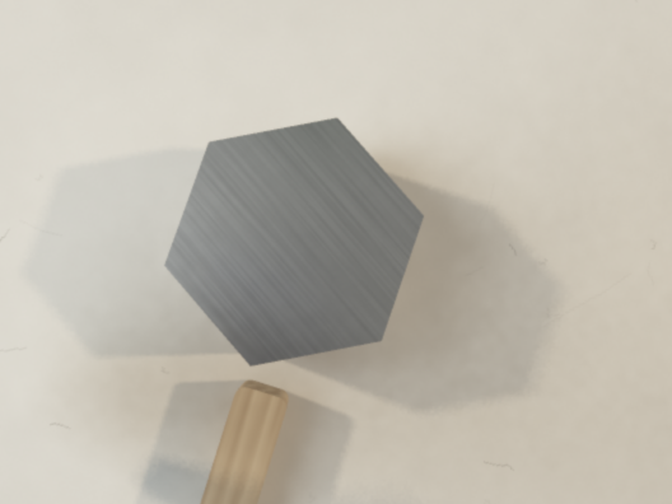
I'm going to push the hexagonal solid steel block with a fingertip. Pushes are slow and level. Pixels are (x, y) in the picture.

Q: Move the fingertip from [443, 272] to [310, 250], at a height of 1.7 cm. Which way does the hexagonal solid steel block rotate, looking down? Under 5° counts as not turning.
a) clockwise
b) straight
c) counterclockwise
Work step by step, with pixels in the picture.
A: In the picture, it goes mostly left.
The center of mass is at [296, 247].
The push's line passes through the center of mass.
Pushing left, through the center of mass, slides it with almost no turn.
Answer: b
